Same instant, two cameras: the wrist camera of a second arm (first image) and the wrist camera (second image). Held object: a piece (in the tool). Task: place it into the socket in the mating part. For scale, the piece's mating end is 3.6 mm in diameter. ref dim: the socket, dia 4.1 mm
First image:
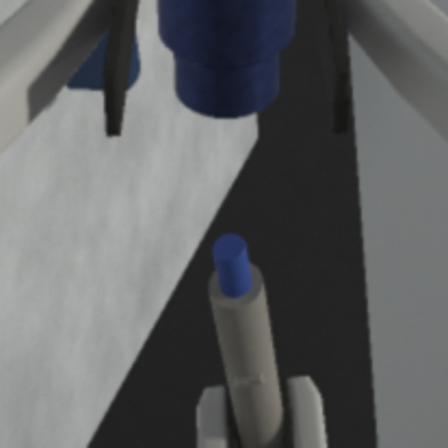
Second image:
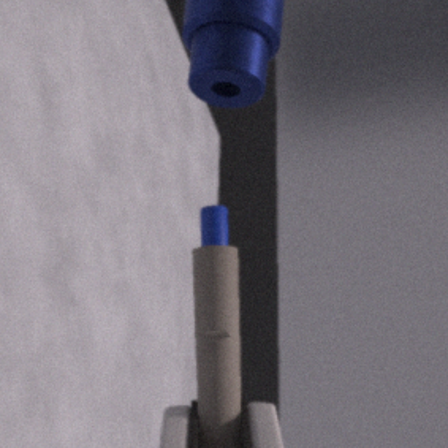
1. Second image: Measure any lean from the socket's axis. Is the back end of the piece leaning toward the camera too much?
No
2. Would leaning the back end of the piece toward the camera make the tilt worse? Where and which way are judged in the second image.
No
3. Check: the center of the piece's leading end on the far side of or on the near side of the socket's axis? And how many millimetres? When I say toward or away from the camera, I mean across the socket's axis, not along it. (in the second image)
2 mm to the near side
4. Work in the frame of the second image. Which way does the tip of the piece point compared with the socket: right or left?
Left
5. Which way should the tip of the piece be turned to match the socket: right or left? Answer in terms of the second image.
Right
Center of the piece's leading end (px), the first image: (229, 246)
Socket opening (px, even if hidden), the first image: (226, 88)
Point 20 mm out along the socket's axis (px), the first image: (227, 243)
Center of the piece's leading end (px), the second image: (213, 208)
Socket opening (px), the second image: (225, 90)
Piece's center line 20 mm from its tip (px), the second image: (217, 360)
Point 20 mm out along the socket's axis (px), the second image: (211, 227)
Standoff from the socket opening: 18 mm
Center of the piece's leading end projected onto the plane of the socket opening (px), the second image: (226, 81)
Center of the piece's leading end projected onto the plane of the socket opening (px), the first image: (228, 102)
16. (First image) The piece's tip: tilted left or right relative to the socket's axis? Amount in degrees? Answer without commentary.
7° left
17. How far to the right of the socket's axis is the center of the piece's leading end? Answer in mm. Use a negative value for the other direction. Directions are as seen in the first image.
0
